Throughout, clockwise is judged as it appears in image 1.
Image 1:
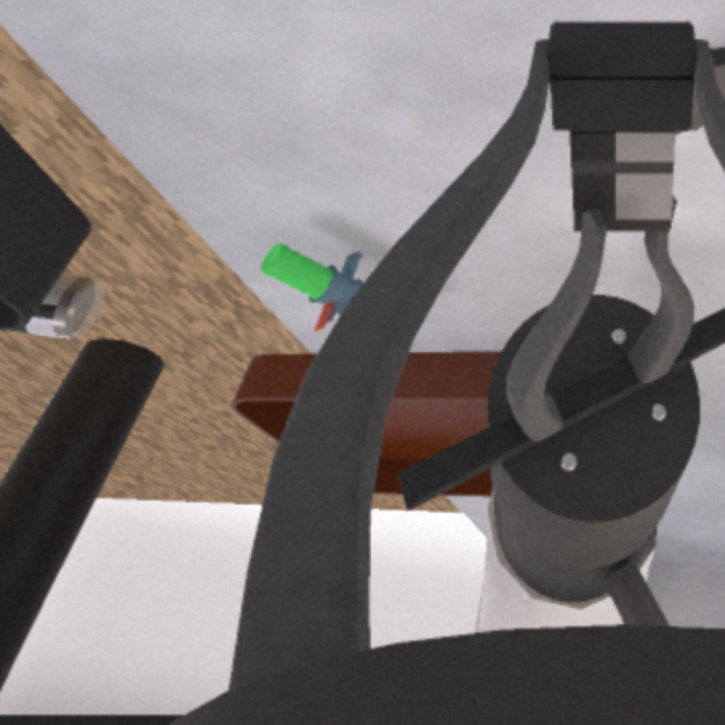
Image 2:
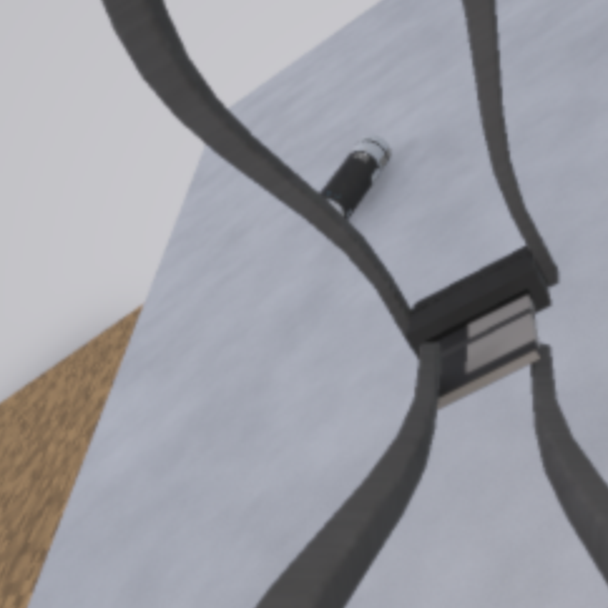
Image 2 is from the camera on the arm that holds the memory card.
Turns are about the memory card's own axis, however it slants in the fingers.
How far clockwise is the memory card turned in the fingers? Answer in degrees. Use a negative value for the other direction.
+29
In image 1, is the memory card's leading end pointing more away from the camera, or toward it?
Toward
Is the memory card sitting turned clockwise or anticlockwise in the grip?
Clockwise
